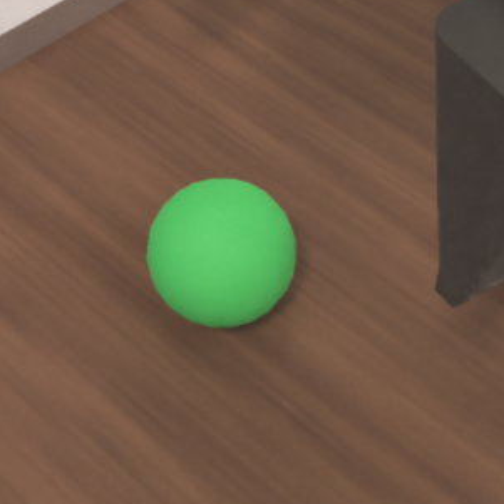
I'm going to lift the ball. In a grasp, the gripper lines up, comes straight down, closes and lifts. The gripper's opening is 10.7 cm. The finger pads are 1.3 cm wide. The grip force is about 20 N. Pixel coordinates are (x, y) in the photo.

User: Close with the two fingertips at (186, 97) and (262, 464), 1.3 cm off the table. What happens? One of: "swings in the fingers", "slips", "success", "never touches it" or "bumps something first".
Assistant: success
